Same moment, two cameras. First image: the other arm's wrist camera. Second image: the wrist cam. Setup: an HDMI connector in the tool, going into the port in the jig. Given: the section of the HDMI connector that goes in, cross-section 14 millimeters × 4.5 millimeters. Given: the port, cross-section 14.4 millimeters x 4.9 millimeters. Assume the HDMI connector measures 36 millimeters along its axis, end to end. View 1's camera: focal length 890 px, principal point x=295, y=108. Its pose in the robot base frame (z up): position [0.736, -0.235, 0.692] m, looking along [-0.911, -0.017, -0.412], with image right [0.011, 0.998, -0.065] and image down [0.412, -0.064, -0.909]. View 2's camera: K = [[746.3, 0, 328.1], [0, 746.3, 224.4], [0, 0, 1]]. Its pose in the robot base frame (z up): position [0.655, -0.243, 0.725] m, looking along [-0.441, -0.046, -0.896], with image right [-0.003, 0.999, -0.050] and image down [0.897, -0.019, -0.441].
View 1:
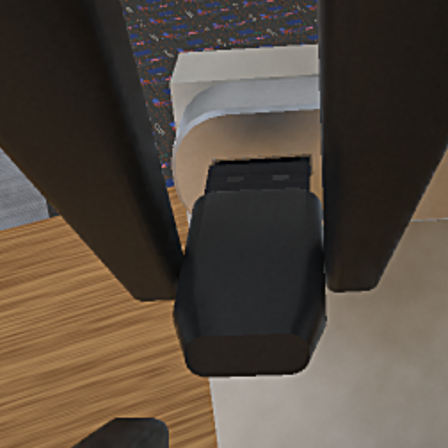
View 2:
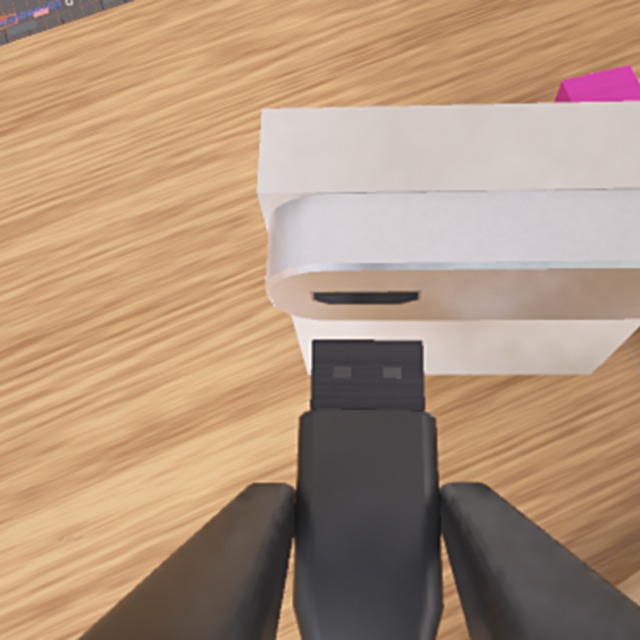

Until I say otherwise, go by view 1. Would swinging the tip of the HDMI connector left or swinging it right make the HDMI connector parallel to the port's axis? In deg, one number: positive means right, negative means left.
0

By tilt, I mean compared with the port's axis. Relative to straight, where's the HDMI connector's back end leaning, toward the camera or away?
It's leaning away from the camera.

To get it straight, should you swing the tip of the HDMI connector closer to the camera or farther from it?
farther

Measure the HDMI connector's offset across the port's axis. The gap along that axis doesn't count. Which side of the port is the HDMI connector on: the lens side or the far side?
the lens side

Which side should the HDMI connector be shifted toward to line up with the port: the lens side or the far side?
the far side
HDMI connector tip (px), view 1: x=260, y=176
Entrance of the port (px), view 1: x=263, y=172
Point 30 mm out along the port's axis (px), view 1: x=255, y=293
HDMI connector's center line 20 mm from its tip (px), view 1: x=253, y=262
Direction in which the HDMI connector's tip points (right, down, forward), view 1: [0.00, -0.45, 0.89]
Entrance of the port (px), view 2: x=365, y=298
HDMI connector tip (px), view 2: x=367, y=343
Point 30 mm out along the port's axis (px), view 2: x=368, y=534
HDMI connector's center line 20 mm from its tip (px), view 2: x=367, y=509
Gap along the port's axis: 0.75 cm
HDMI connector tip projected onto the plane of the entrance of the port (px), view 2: x=366, y=288
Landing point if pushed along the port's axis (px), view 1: x=262, y=151
